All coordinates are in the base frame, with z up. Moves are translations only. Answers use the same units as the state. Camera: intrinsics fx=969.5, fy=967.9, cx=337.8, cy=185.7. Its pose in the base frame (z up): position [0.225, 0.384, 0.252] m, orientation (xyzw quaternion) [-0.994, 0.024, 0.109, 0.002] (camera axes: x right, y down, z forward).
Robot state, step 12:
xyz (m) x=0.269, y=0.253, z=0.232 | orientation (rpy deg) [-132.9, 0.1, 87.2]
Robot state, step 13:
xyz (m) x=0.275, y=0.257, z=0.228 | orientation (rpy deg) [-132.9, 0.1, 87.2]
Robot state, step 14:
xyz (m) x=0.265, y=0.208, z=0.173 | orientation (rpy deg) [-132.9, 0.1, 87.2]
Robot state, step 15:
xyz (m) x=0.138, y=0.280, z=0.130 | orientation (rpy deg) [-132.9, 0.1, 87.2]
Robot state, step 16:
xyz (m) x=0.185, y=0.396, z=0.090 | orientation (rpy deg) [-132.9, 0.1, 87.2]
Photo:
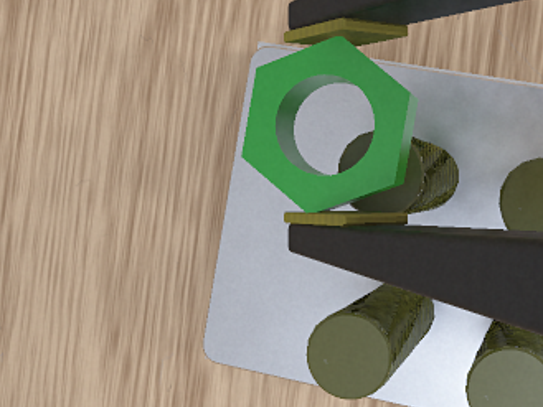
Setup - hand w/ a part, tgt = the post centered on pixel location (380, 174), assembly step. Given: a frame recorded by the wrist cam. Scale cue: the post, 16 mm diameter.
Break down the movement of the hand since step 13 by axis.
x=-0.090, y=0.139, z=-0.138
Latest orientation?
[-132.9, 0.1, 87.2]
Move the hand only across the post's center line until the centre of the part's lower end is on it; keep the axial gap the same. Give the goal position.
x=0.192, y=0.388, z=0.090
